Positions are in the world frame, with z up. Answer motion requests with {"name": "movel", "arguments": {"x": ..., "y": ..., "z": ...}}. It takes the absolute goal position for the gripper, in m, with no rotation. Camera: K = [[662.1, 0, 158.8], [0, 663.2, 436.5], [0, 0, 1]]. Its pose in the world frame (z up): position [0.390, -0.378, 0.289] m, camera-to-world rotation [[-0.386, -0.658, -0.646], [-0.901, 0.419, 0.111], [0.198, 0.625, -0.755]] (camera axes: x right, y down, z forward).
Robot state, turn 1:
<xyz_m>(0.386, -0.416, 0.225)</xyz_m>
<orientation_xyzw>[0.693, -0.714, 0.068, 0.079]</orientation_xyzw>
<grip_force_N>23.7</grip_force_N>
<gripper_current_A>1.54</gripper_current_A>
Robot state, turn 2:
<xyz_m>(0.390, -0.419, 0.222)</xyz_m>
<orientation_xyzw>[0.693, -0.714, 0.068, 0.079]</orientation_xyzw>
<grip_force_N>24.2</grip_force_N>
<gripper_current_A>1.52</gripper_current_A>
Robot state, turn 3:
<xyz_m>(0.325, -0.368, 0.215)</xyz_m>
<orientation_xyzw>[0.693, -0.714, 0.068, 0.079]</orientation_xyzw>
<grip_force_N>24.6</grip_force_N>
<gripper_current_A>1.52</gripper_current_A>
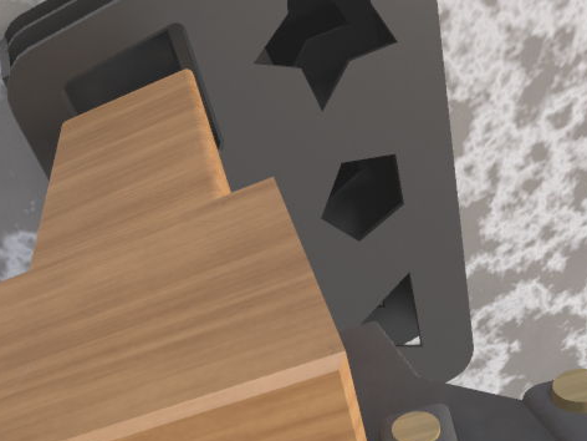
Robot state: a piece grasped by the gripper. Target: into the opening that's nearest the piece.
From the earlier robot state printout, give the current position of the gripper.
(0.325, -0.368, 0.215)
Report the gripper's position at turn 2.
(0.390, -0.419, 0.222)
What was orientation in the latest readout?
[0.693, -0.714, 0.068, 0.079]
